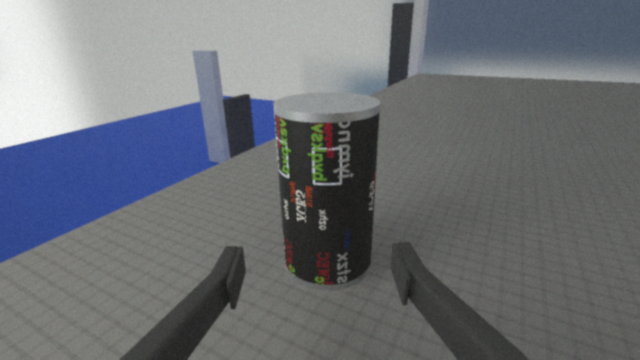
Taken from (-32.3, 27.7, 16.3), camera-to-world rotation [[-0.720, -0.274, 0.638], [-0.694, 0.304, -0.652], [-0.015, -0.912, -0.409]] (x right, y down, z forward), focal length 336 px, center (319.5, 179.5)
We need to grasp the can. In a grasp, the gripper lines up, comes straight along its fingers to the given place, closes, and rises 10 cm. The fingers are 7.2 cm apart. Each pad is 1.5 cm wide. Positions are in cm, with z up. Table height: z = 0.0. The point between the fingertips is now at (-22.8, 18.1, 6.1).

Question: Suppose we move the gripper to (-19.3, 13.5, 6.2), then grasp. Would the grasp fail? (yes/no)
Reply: yes

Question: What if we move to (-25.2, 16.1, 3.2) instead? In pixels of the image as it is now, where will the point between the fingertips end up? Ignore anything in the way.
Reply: (379, 304)

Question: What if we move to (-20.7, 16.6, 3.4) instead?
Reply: (311, 268)

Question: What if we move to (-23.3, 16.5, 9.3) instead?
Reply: (349, 191)

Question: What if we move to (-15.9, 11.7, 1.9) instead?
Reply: (313, 226)
